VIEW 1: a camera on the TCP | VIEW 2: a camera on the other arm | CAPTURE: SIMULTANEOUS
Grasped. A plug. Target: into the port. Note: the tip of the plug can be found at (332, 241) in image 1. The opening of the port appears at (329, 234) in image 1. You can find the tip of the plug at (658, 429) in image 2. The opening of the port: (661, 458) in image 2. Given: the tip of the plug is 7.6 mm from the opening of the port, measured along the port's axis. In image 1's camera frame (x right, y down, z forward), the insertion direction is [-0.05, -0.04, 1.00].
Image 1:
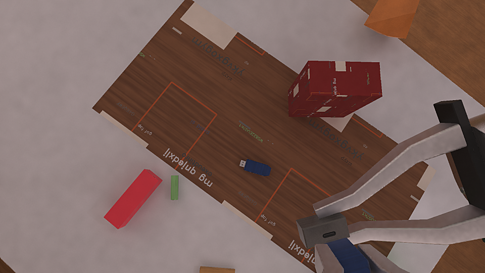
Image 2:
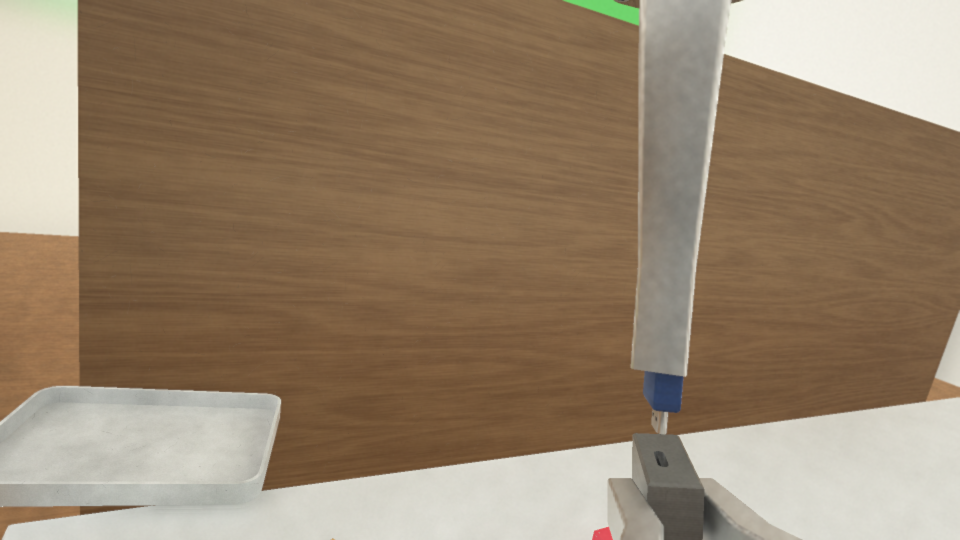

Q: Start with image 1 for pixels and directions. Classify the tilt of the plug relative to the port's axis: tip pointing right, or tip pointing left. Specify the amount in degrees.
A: Right, 5°

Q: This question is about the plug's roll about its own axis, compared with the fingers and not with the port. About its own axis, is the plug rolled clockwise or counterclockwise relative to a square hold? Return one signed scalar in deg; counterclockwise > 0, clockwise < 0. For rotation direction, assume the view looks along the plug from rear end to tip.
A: 16

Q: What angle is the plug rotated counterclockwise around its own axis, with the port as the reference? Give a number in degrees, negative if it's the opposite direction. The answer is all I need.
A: 3

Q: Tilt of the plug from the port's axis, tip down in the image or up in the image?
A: Down
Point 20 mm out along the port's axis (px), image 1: (342, 249)
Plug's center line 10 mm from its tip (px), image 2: (661, 392)
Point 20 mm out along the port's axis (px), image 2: (662, 385)
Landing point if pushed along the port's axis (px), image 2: (657, 456)
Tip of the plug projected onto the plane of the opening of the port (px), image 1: (327, 236)
